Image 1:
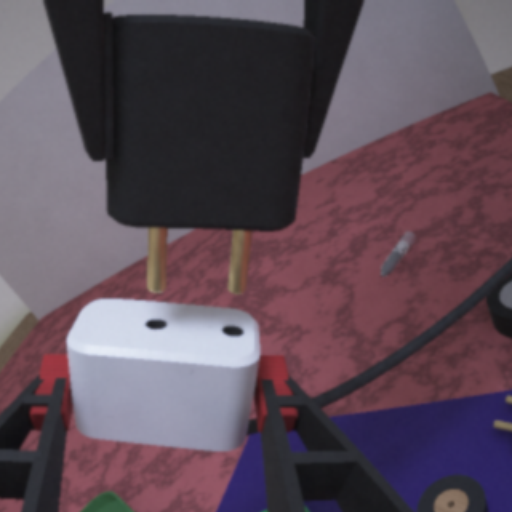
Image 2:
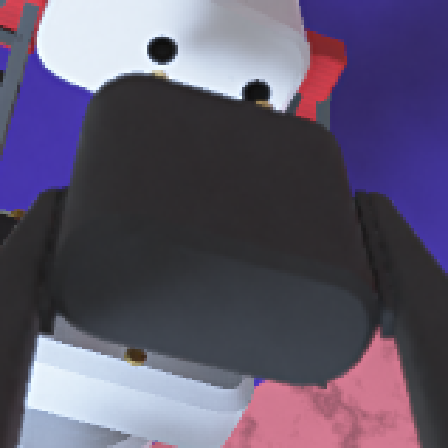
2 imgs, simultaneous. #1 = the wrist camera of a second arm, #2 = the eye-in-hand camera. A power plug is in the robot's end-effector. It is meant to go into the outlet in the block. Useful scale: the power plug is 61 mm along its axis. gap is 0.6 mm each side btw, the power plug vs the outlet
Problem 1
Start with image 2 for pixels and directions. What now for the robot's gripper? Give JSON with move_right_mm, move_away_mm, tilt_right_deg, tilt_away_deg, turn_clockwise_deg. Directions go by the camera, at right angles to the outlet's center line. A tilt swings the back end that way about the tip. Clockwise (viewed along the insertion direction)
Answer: {"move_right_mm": -0.1, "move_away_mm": 0.1, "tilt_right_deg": 0, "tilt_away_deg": 0, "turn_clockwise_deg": 9}
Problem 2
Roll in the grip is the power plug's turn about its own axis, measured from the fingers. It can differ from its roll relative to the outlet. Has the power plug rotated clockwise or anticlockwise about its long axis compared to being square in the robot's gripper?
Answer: Clockwise
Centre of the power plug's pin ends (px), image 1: (197, 290)
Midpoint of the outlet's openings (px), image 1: (194, 327)
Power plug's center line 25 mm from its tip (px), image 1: (202, 187)
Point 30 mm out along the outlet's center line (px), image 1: (201, 210)
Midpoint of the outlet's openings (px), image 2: (209, 72)
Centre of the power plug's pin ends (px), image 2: (211, 95)
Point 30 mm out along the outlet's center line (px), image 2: (212, 151)
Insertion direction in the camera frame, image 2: [-0.01, -0.52, 0.85]
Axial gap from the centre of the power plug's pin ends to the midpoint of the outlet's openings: 10.2 mm
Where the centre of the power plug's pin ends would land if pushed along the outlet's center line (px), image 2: (210, 71)
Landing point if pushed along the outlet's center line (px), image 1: (194, 327)
